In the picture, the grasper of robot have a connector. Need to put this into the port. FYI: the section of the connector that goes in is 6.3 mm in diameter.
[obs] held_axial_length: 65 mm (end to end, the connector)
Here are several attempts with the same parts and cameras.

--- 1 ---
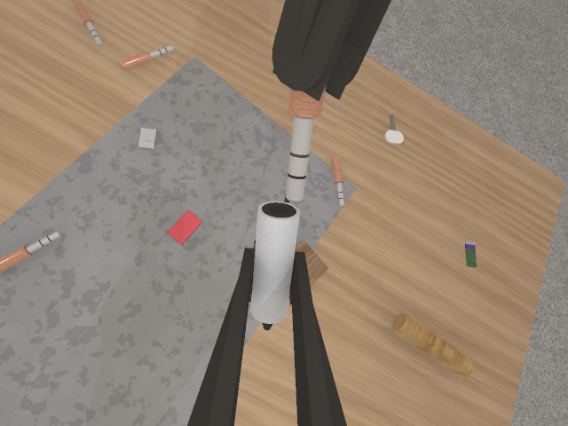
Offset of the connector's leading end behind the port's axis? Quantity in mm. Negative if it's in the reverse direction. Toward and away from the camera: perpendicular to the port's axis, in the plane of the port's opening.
1.0
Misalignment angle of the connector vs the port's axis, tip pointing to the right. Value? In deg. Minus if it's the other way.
0
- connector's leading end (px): (294, 199)
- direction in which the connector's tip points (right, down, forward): [-0.10, 0.90, 0.43]

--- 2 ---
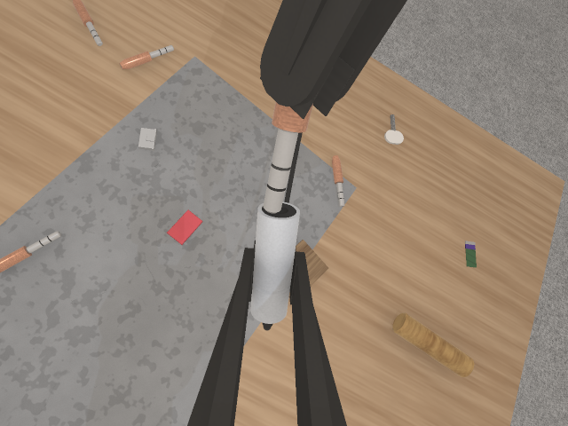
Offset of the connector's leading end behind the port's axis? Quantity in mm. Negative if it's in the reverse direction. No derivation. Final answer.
-3.6
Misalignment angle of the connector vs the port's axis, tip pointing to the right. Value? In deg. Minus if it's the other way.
-6
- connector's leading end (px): (271, 210)
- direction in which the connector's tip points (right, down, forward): [-0.20, 0.85, 0.49]

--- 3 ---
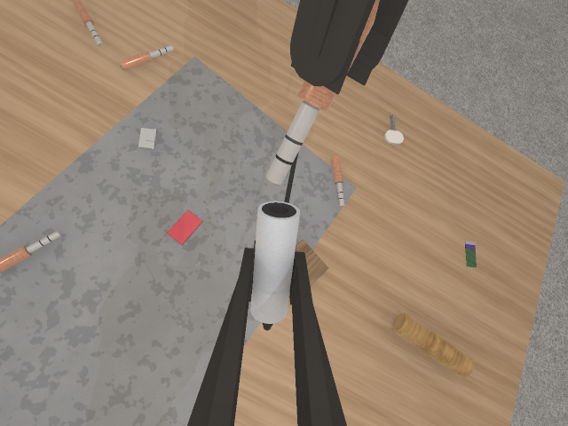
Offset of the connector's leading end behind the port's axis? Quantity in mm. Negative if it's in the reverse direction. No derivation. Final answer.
2.8
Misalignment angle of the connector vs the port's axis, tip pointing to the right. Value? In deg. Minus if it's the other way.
-20
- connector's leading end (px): (272, 182)
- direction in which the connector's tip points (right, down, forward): [-0.44, 0.81, 0.39]

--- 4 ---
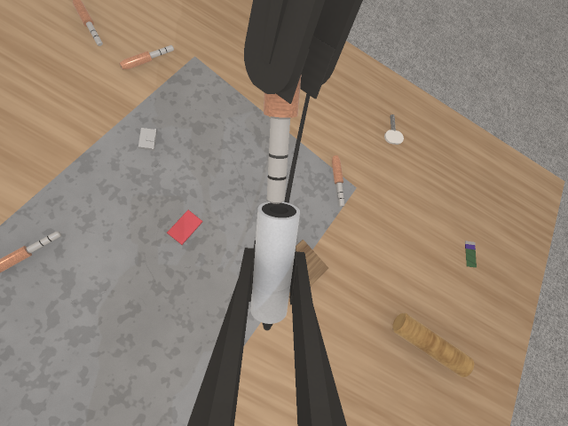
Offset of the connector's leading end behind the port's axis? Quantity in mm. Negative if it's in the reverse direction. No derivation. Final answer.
-0.7
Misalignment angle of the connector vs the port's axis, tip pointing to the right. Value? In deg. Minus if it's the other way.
2
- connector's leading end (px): (275, 201)
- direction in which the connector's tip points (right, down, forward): [-0.06, 0.90, 0.43]

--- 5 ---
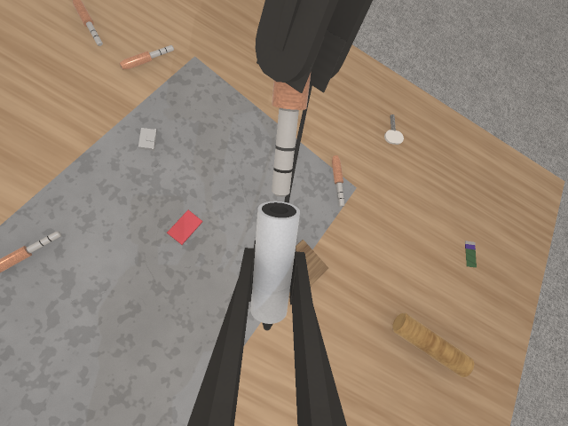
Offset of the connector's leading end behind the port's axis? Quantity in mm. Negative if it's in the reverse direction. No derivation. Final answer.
0.1
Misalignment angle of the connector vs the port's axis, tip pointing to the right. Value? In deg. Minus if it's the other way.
0
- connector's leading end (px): (280, 194)
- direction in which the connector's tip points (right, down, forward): [-0.10, 0.90, 0.43]

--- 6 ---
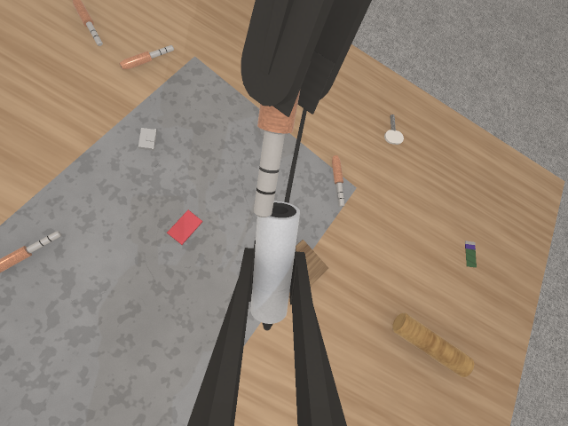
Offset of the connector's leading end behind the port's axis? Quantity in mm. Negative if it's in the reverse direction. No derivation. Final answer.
-5.6
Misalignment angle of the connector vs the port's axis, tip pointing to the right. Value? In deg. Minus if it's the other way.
-4
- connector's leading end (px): (262, 214)
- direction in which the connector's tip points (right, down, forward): [-0.16, 0.88, 0.45]

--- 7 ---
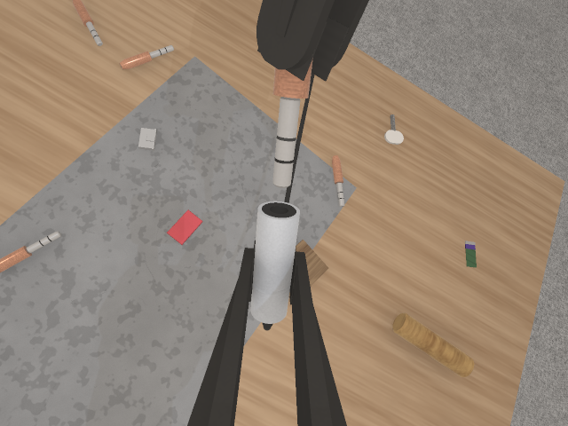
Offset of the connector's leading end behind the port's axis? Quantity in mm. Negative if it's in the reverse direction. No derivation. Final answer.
0.0
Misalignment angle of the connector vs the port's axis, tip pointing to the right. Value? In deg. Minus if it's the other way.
0
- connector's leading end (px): (281, 185)
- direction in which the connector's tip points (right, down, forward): [-0.10, 0.90, 0.43]

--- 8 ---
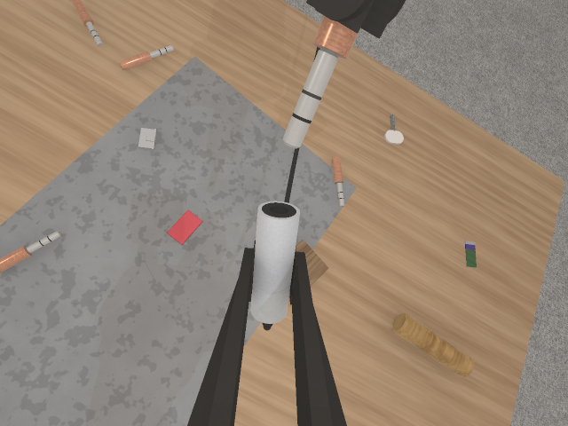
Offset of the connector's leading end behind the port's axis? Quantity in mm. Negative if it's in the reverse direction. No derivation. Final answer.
-1.2
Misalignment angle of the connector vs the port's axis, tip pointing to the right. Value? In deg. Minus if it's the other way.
-17
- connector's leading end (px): (290, 145)
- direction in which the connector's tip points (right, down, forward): [-0.38, 0.85, 0.38]
